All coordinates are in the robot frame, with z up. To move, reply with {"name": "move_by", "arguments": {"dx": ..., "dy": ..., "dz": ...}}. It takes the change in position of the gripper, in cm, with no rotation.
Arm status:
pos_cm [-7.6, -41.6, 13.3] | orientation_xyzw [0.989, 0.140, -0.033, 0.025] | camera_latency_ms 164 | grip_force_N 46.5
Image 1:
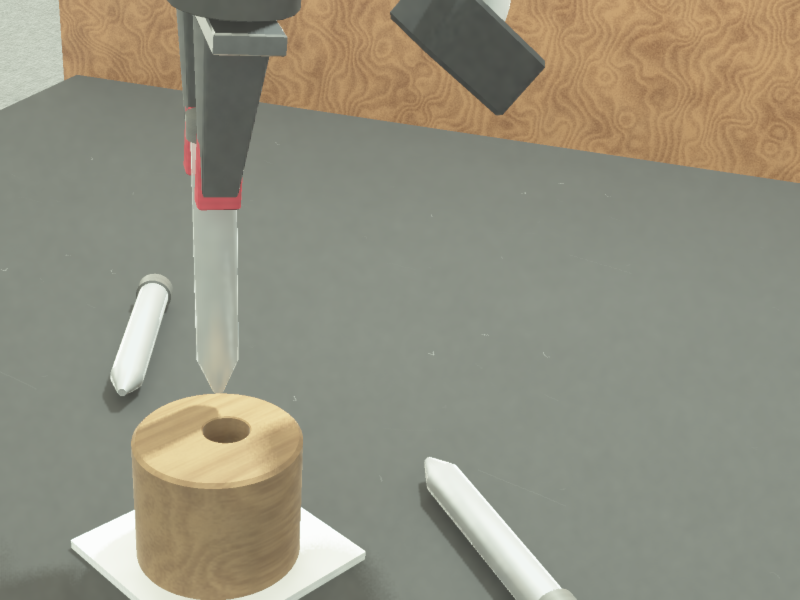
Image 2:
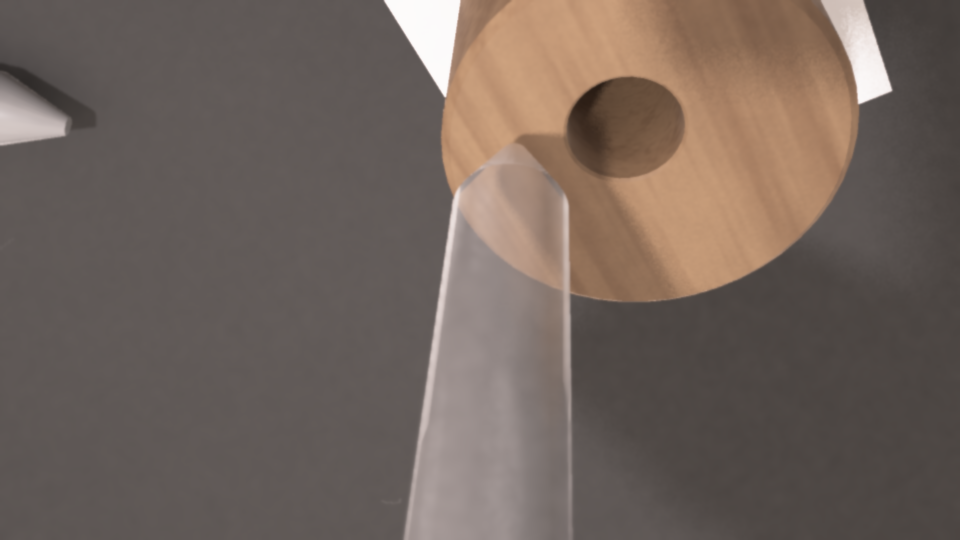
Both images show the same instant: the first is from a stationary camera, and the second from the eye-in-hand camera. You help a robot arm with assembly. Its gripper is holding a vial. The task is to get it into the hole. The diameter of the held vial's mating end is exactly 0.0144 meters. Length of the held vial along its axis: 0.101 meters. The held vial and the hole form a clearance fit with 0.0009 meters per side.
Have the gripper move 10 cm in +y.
{"name": "move_by", "arguments": {"dx": 0.0, "dy": 10.0, "dz": 0.0}}
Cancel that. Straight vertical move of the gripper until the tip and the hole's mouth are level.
{"name": "move_by", "arguments": {"dx": 0.0, "dy": 0.0, "dz": -0.7}}
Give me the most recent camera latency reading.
164 ms
